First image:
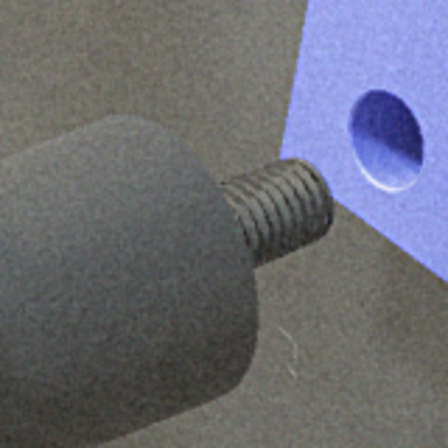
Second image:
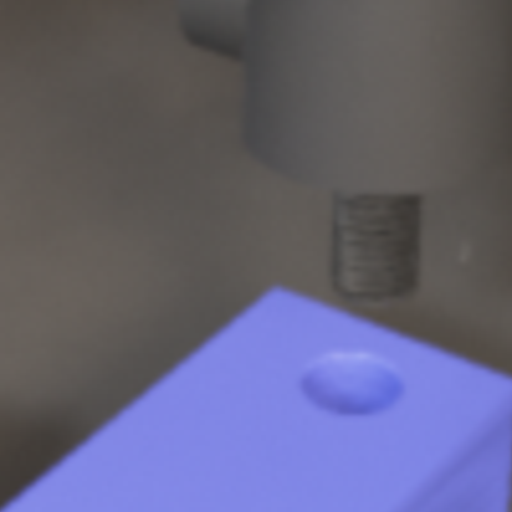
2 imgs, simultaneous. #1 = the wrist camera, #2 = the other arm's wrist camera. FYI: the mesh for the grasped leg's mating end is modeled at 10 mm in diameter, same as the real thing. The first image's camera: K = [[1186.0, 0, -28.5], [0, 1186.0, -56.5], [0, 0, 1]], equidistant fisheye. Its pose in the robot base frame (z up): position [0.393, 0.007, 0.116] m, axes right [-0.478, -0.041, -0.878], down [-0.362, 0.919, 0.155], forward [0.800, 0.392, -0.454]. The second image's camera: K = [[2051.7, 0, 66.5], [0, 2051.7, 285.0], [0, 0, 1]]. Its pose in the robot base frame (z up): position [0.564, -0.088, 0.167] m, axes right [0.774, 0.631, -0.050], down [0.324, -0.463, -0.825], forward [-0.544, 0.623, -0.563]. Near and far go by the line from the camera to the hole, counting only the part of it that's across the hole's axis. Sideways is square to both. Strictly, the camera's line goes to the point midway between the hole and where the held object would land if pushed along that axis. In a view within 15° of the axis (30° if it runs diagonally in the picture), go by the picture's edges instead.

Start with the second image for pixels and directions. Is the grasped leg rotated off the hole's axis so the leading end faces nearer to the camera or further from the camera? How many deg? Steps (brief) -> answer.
Leading end at (374, 285)
30 mm back along its center line: (381, 45)
If it were straight, that would be at (383, 50)
The difference has a component of 4.7 px further from the camera
At about 4.45 px/mm, that's 4.7 / 4.45 = 1.1 mm
Its back end leans asin(1.1 / 30) = 2° that way, so its leading end points nearer to the camera
Final answer: 2° nearer

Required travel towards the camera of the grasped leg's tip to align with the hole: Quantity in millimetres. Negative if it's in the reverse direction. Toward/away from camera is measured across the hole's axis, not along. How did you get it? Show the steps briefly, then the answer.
The second image: leading end at (374, 285), hole at (351, 383)
The first image: leading end at (304, 197), hole at (385, 140)
Let g be the gap along the axis, d the offset away from the second image's camera, and s the offset to the right in the second image
s ≈ 2.1 mm
In the second image it looks 11.2 mm out along the axis: 0.8 g + 0.6 d = 11.2
In the first image it looks 2.7 mm across the axis (down is positive): 0.98 d - 0.22 s = 2.7
Solving: g = 11.6 mm, d = 3.2 mm
Final answer: 3.2
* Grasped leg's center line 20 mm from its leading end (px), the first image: (159, 259)
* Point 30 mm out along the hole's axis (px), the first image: (175, 217)
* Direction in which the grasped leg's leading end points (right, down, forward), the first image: [0.87, -0.19, 0.46]
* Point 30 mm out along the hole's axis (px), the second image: (359, 160)
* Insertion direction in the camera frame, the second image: [0.05, 0.83, 0.56]
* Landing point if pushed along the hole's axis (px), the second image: (370, 367)
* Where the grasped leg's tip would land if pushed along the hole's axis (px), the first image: (377, 168)
